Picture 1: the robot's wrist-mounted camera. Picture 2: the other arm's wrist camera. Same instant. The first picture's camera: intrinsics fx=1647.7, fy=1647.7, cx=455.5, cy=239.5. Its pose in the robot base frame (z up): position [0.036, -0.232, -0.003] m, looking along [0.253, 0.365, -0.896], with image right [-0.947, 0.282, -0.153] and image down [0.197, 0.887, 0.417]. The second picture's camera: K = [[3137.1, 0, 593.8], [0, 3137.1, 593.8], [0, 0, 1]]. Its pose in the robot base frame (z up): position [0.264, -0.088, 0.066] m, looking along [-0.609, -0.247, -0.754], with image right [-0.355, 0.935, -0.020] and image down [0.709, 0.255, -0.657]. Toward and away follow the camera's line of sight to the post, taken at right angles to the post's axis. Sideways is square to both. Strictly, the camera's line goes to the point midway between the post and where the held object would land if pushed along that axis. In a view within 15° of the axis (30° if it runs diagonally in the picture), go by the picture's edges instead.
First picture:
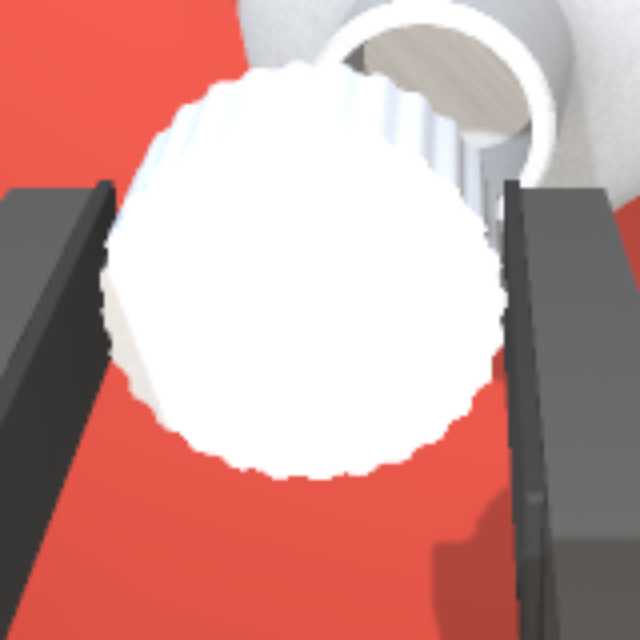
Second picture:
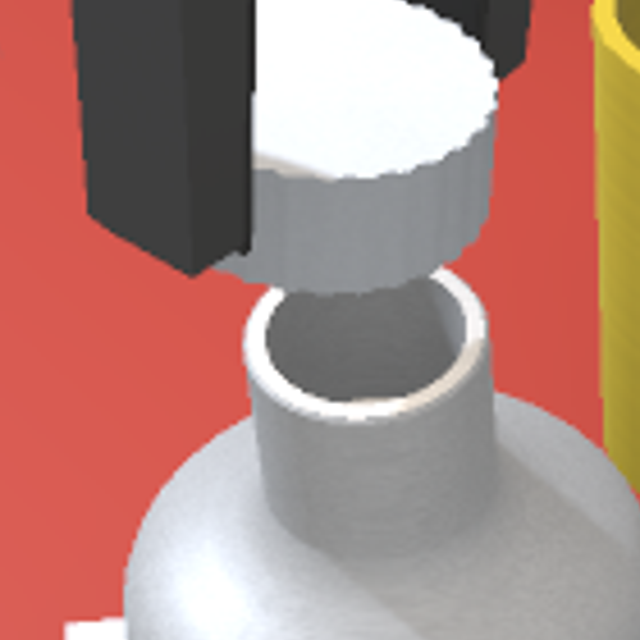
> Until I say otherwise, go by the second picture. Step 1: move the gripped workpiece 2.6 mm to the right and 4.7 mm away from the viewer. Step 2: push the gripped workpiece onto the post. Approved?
No. Swing the gripped workpiece's back end 7 deg to the left and 6 deg toward the viewer, pivoting on its leading end. Then make that move, and push it straight on.
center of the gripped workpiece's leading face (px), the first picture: (315, 238)
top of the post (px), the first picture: (427, 126)
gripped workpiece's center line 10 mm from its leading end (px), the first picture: (305, 298)
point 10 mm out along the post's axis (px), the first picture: (407, 167)
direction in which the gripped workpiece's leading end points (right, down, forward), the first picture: [0.00, -0.44, 0.90]
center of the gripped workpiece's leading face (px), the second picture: (322, 192)
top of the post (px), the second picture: (365, 332)
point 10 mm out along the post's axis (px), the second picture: (357, 254)
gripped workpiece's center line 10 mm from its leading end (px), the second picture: (325, 97)
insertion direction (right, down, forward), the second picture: [0.02, 0.66, 0.75]
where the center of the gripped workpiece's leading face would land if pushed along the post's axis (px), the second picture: (342, 370)
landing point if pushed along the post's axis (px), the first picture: (371, 138)
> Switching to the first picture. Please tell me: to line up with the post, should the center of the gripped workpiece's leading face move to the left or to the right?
right
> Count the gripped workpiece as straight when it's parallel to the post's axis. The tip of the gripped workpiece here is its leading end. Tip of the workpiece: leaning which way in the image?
Left
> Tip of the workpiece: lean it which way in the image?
Right
